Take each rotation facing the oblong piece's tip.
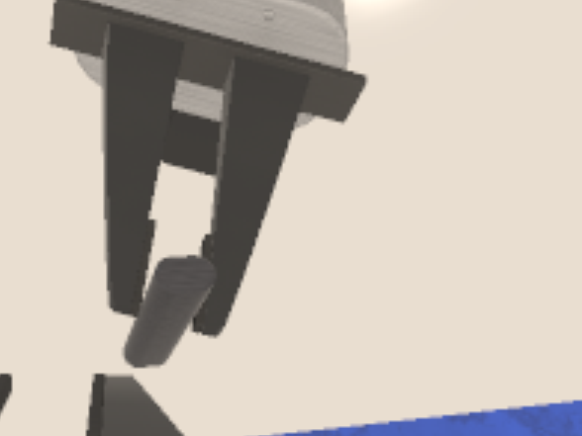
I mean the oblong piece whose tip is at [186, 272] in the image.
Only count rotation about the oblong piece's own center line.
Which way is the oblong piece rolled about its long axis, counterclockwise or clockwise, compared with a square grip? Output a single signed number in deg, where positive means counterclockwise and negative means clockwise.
19
